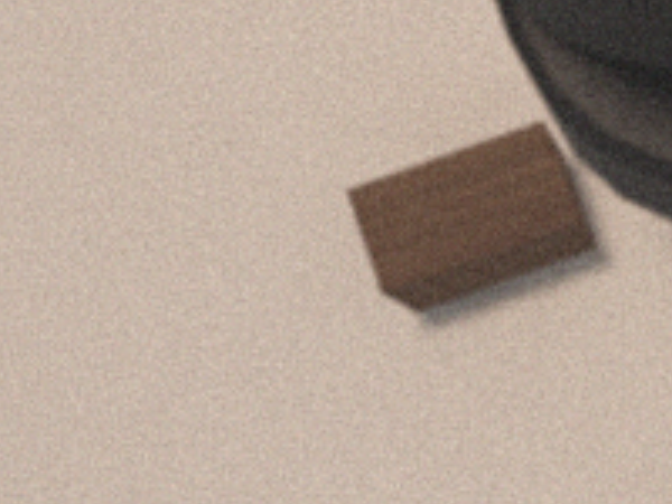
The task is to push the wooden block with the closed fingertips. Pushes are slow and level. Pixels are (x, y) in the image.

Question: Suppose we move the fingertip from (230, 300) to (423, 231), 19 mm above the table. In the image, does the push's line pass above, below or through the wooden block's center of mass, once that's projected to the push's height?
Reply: Through it

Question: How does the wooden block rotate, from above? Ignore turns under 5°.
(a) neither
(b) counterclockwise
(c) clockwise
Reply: a
